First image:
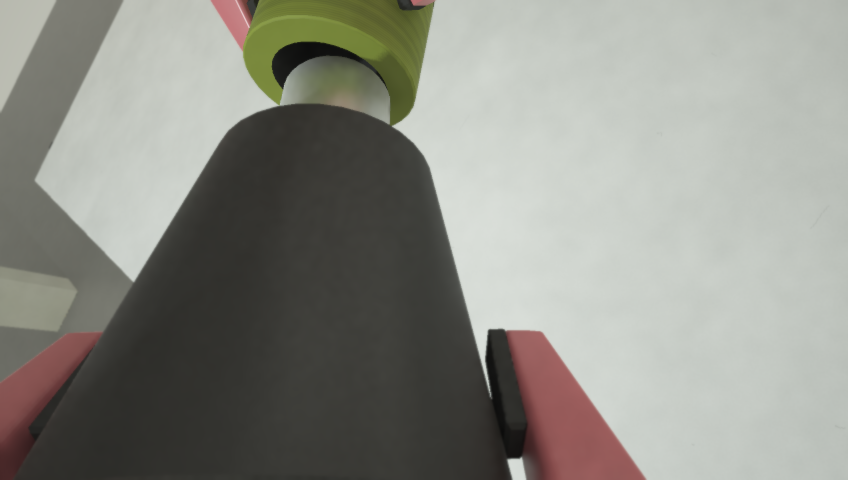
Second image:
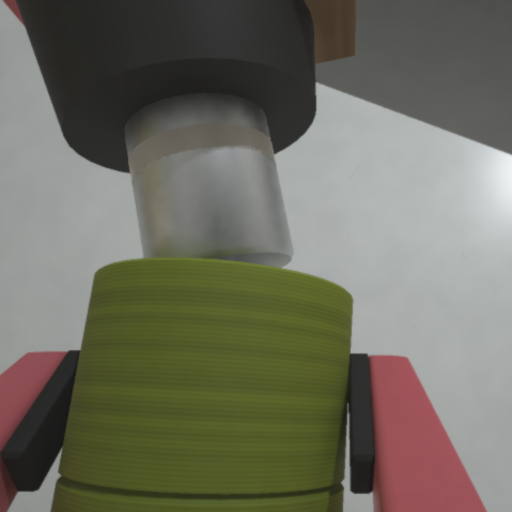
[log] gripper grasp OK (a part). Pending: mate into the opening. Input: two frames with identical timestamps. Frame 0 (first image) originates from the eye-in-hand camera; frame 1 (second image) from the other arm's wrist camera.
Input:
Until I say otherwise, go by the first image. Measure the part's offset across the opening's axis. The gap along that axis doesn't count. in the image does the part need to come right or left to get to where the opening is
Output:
left

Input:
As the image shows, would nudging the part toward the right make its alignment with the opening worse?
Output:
Yes

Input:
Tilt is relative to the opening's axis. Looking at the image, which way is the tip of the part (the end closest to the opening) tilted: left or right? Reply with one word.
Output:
left

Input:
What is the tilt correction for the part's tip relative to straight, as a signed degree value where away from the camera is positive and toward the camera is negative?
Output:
-16°
